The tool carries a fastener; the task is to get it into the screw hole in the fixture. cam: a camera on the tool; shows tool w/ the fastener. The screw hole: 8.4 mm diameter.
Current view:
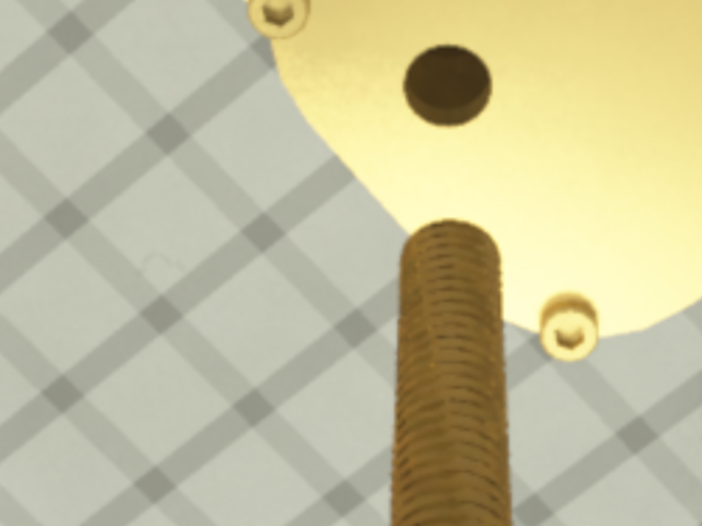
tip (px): [450, 257]
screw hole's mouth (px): [447, 86]
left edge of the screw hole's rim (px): [403, 87]
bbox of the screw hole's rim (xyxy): [403, 44, 492, 127]
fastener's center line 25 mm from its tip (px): [450, 499]
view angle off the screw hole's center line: 21°
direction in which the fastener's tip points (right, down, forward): [0.03, -0.47, 0.88]
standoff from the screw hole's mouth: 0.0334 m

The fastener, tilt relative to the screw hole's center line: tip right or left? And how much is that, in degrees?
right, 1°

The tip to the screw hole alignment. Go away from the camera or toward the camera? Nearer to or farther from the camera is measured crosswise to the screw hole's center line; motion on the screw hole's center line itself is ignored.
toward

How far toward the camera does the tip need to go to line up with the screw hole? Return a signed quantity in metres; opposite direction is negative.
0.0010

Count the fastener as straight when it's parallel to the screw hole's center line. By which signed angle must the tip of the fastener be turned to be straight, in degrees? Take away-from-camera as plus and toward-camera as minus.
+12°

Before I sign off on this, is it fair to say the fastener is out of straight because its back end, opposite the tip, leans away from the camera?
Yes
